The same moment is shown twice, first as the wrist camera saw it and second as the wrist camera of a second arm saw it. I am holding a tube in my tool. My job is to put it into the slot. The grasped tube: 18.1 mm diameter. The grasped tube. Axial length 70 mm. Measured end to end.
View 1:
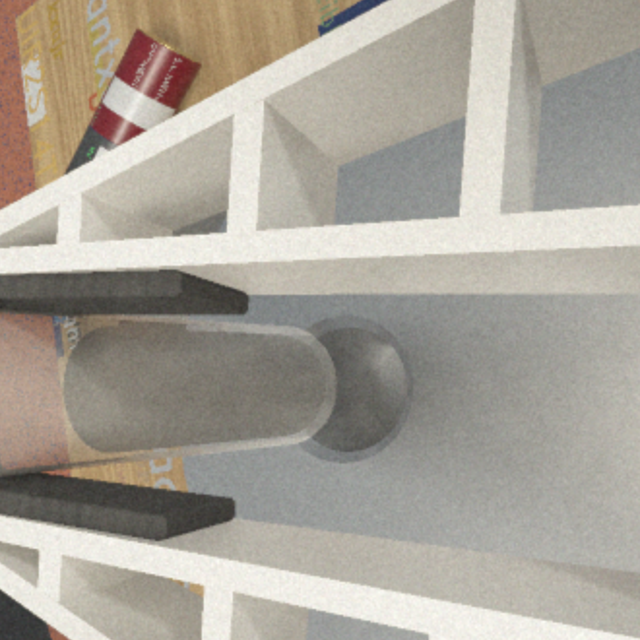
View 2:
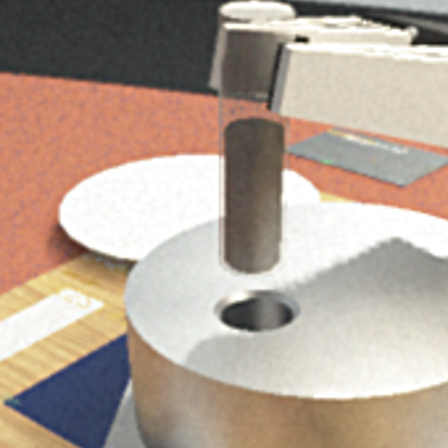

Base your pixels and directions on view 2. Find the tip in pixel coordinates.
(252, 264)
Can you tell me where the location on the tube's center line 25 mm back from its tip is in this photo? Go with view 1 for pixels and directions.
(182, 388)
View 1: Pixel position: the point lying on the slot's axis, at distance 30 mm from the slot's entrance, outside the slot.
(232, 382)
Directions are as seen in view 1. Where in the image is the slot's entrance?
(340, 389)
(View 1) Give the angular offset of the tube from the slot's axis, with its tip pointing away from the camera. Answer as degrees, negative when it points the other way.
0
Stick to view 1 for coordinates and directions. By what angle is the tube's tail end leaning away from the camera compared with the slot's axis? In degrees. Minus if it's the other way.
0
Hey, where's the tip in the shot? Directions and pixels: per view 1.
(285, 385)
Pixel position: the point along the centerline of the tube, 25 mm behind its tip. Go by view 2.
(253, 179)
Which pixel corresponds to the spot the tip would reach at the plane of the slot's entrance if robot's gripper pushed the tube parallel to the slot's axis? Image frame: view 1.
(333, 388)
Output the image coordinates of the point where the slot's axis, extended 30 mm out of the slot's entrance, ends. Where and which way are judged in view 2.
(254, 210)
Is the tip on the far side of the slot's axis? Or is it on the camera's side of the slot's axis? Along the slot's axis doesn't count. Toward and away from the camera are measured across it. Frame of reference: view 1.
far side
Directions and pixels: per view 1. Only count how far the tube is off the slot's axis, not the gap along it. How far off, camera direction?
1.1 mm too far from the camera.
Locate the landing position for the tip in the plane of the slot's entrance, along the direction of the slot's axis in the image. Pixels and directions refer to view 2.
(253, 310)
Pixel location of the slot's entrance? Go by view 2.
(256, 309)
